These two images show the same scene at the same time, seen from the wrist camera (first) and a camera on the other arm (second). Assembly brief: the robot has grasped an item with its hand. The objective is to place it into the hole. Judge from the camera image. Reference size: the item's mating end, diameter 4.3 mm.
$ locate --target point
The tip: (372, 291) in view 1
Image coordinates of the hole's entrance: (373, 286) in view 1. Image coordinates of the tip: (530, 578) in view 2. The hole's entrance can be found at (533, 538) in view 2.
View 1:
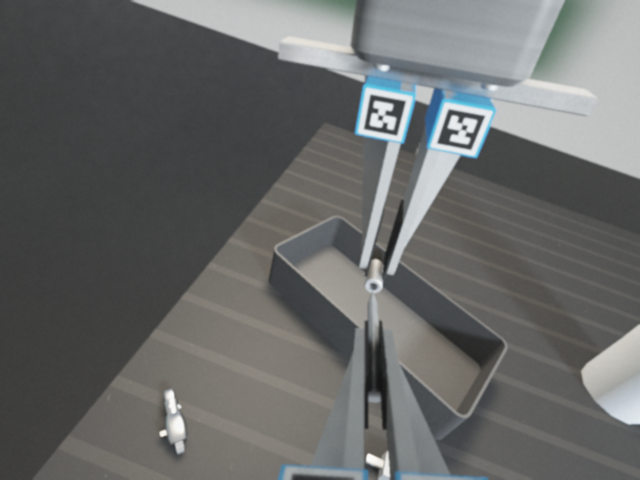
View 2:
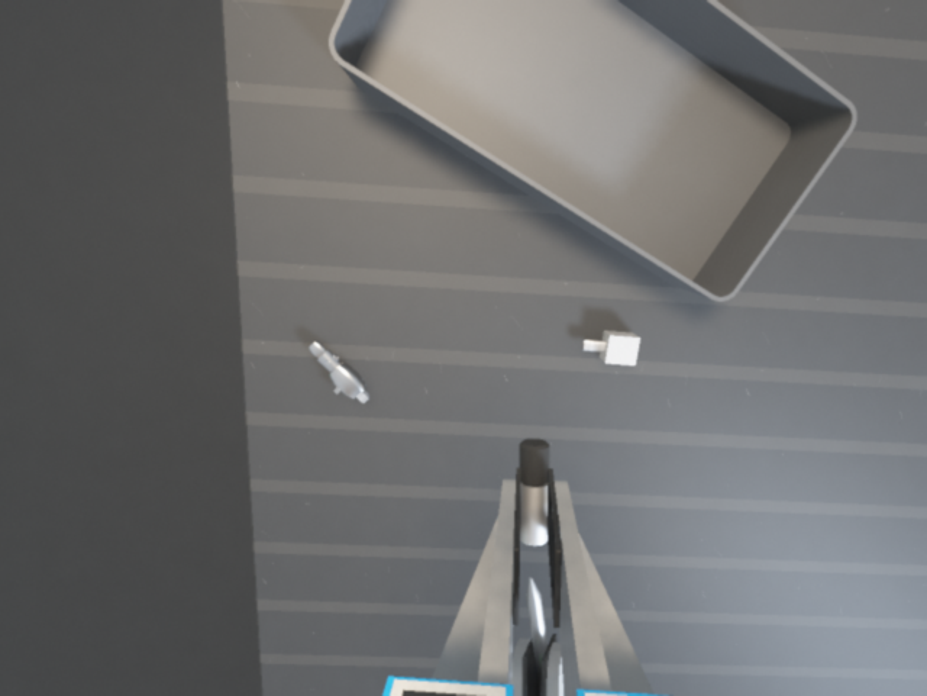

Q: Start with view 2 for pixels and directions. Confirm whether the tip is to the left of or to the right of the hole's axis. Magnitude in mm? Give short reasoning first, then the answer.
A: Tip at (530, 578), hole at (533, 538)
Gap along the axis ≈ 9.5 mm
Pushed straight in, it lands at (531, 546)
Its miss has a component of 2.2 px to the left
Scale that way ≈ 3.57 px/mm
Offset = 2.2 / 3.57 = 0.6 mm
=> left, 0.6 mm
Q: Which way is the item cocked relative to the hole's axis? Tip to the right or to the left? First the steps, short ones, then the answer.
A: Tip at (530, 578)
20 mm back along its center line: (538, 631)
If it were straight, that would be at (529, 643)
The difference has a component of 8.4 px to the right
At about 3.48 px/mm, that's 8.4 / 3.48 = 2.4 mm
Its tail end leans asin(2.4 / 20) = 7° that way, so its tip points to the left
=> left
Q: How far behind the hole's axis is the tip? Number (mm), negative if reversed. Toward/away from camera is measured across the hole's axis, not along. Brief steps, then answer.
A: View 2: tip at (530, 578), hole at (533, 538)
View 1: tip at (372, 291), hole at (373, 286)
Let g be the gap along the axis, d the offset away from view 2's camera, and s the offset to the right in view 2
s ≈ -0.6 mm
In view 2 it looks 10.5 mm out along the axis: 0.88 g - 0.48 d = 10.5
In view 1 it looks 2.4 mm out along the axis: 0.63 g + 0.78 d + 0.08 s = 2.4
Solving: g = 9.5 mm, d = -4.5 mm
=> -4.5
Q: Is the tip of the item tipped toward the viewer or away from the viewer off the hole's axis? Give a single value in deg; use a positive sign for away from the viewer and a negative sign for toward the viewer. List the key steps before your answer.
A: Tip at (530, 578)
20 mm back along its center line: (538, 631)
If it were straight, that would be at (529, 643)
The difference has a component of 10.2 px away from the viewer
At about 2.41 px/mm, that's 10.2 / 2.41 = 4.2 mm
Its tail end leans asin(4.2 / 20) = 12° that way, so its tip points toward the viewer
=> -12
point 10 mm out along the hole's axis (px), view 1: (371, 300)
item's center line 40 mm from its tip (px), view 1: (373, 378)
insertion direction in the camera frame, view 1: [0.17, -0.52, 0.84]
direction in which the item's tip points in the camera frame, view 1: [0.07, -0.70, 0.71]
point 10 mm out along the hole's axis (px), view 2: (532, 571)
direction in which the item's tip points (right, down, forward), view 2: [-0.15, -0.93, -0.33]
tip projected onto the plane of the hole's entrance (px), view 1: (373, 279)
